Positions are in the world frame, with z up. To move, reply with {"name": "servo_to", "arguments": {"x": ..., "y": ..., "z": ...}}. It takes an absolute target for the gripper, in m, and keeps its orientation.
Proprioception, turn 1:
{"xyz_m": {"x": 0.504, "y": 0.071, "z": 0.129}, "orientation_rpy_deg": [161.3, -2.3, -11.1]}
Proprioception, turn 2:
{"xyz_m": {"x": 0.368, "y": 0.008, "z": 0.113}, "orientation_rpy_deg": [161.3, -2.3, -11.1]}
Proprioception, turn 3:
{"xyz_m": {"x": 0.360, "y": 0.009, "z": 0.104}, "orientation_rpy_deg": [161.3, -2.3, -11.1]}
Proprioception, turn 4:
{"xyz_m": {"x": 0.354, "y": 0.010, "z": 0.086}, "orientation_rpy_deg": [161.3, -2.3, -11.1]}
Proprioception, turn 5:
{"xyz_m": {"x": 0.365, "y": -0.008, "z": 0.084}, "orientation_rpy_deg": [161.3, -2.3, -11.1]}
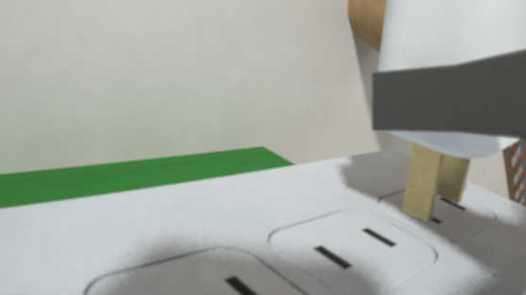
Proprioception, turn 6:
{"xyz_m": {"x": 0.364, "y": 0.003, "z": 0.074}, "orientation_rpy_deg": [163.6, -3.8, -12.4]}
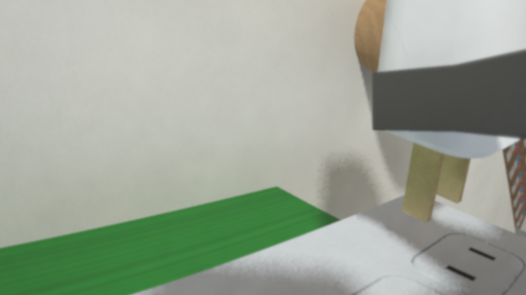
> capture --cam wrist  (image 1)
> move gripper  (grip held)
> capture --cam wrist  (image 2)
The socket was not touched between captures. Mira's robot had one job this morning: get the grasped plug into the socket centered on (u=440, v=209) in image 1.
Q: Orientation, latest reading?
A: [163.6, -3.8, -12.4]
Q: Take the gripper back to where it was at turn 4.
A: {"name": "servo_to", "arguments": {"x": 0.354, "y": 0.010, "z": 0.086}}
